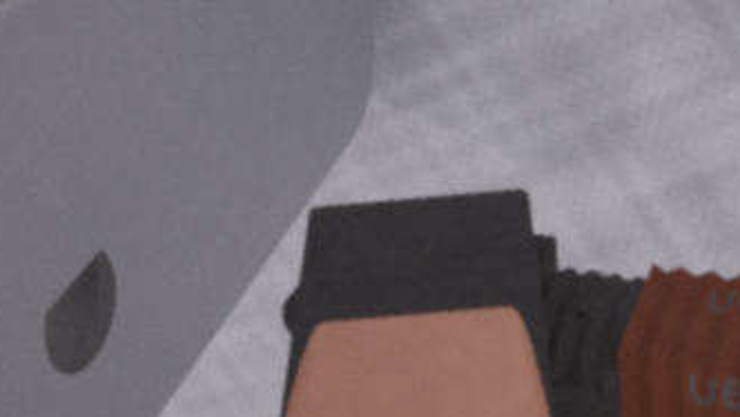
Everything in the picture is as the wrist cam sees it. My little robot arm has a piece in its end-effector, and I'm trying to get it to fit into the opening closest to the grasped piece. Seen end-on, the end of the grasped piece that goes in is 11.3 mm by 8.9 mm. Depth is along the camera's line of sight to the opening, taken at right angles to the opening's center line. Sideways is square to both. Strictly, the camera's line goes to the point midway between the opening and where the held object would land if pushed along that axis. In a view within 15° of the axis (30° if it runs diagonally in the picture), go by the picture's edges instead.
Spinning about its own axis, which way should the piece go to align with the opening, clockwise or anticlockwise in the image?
It should go anticlockwise.

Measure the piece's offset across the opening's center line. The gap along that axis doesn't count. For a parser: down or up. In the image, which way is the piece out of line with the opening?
up

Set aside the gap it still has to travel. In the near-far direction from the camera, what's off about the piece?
It's too far from the camera.

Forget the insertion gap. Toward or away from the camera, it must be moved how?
Toward the camera

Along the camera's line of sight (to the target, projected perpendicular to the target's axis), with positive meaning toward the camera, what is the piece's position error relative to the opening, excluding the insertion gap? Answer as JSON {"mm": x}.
{"mm": -3.3}
